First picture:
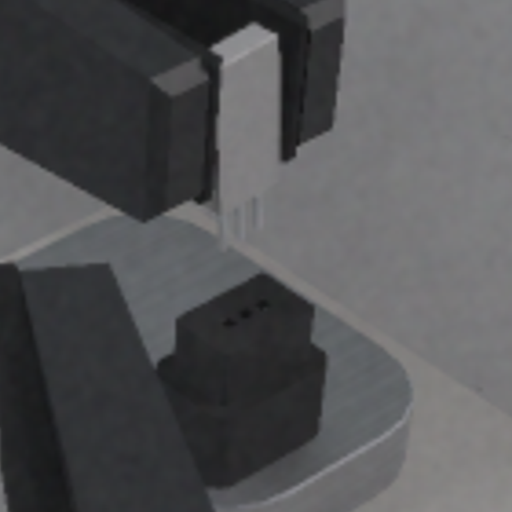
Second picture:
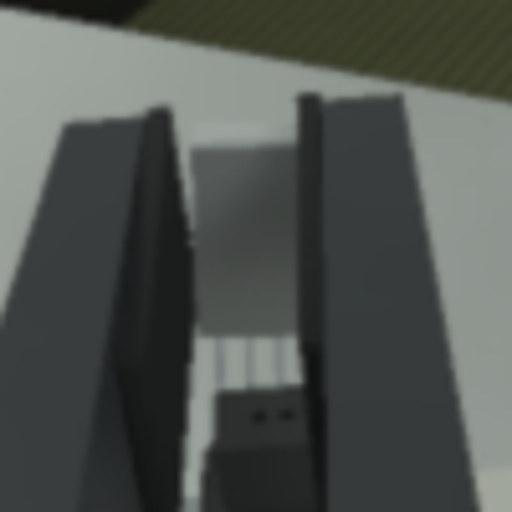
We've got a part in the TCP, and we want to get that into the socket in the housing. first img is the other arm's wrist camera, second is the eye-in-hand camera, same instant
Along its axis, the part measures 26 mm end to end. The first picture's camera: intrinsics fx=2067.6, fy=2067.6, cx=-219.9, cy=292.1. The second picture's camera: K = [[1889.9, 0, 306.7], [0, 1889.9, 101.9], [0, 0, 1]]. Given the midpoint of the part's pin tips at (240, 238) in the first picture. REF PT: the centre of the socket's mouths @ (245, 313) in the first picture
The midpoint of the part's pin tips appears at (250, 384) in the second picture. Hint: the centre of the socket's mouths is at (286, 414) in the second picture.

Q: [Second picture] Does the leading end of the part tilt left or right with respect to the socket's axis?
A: left

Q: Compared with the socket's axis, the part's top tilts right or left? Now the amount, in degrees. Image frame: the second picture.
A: 5° right

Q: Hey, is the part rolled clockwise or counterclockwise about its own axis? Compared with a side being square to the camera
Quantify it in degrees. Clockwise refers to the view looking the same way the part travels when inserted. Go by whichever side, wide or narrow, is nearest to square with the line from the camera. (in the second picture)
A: Can't tell exactly from this view: probably between 16° clockwise and 13° counterclockwise. I'd look again from closer, or from another side.

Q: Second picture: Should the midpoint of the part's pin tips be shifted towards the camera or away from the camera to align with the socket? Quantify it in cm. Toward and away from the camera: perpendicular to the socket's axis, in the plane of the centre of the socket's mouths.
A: 0.37 cm away

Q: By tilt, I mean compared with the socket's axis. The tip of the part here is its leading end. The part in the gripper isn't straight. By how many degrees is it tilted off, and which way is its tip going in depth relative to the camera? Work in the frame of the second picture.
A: 2°, tip away from the camera

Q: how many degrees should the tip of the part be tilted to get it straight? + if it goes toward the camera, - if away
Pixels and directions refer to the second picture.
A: +2°
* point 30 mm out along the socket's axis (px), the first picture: (265, 83)
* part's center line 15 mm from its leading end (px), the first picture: (237, 128)
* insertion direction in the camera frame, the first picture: [0.07, 0.78, 0.62]
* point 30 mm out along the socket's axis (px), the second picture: (249, 127)
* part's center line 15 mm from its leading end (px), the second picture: (247, 242)
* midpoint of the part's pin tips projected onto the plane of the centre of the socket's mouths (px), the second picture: (258, 445)
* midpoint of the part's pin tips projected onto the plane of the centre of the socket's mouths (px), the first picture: (236, 287)

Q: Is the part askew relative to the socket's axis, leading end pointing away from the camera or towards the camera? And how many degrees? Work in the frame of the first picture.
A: 3° away

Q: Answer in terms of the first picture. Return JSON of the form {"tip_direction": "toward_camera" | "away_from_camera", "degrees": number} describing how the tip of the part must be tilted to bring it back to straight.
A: {"tip_direction": "toward_camera", "degrees": 3}
